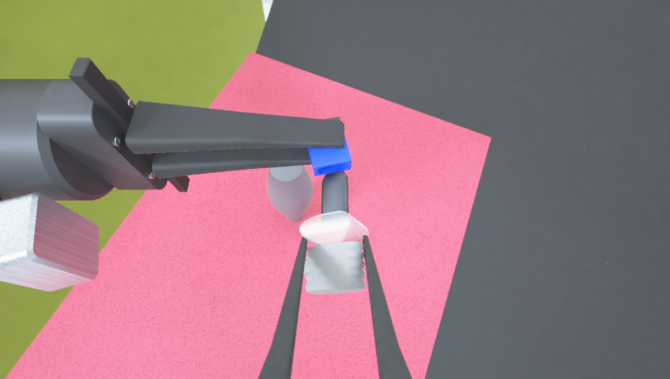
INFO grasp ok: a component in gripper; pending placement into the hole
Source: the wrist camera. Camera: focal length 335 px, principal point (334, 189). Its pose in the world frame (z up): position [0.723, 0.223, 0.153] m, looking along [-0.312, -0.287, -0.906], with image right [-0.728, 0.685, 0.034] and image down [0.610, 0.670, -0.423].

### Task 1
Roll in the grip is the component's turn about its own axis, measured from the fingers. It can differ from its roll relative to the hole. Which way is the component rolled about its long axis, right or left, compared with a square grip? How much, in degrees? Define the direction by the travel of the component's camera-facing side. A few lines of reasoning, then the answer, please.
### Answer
Across its tip, its midline runs from (325, 176) to (344, 171)
Square in the fingers, that would run from (324, 174) to (345, 174)
So it's rolled about 27° left
Answer: 27 degrees left
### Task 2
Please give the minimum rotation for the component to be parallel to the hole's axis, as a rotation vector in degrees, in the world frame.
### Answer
[1, -1, 12]
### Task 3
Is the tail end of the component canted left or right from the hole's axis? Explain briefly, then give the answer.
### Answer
Tip at (334, 174)
50 mm back along its center line: (334, 269)
If it were straight, that would be at (358, 266)
The difference has a component of 23.4 px left
At about 2.16 px/mm, that's 23.4 / 2.16 = 10.8 mm
Its tail end leans asin(10.8 / 50) = 12° that way, so its tip points right
Answer: left
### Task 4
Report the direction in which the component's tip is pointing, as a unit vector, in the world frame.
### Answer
[-0.69, -0.73, -0.01]
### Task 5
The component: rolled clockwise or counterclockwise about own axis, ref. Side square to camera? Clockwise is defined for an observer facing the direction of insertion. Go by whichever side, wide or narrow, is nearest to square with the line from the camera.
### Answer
counterclockwise
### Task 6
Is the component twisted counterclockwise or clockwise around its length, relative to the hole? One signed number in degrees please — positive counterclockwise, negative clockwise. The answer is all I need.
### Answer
27
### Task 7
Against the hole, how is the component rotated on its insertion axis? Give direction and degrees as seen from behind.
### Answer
Anticlockwise 27°
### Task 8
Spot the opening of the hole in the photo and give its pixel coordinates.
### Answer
(332, 168)
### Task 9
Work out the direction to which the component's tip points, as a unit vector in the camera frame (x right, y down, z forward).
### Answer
[0.00, -0.90, 0.43]
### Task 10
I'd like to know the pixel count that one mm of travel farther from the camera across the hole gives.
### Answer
0.9
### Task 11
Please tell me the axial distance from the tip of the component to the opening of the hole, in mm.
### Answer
2.3
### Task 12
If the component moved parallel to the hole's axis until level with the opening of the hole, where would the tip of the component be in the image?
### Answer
(333, 170)
